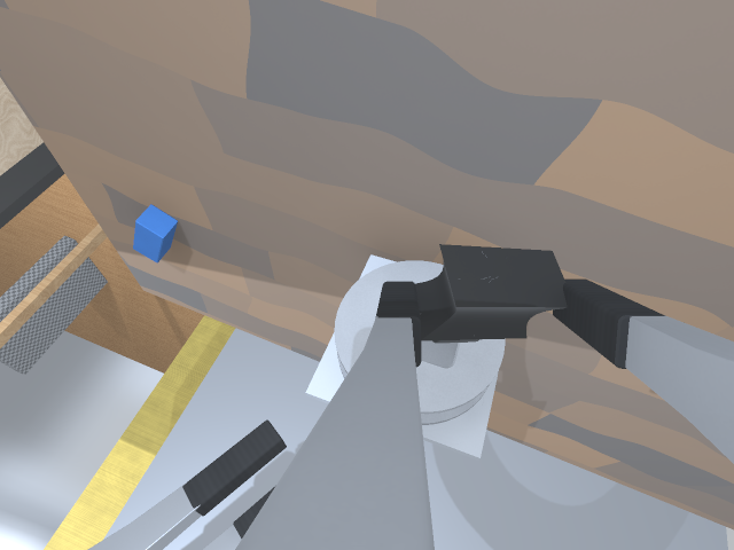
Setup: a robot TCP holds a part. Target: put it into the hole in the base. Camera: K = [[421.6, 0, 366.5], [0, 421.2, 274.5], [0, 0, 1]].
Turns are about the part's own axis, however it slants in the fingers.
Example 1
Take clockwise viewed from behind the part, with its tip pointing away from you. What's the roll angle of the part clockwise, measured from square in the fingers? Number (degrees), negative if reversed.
-10.4
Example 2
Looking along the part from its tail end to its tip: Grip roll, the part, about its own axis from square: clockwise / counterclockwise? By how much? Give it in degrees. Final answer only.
counterclockwise, 10.4°
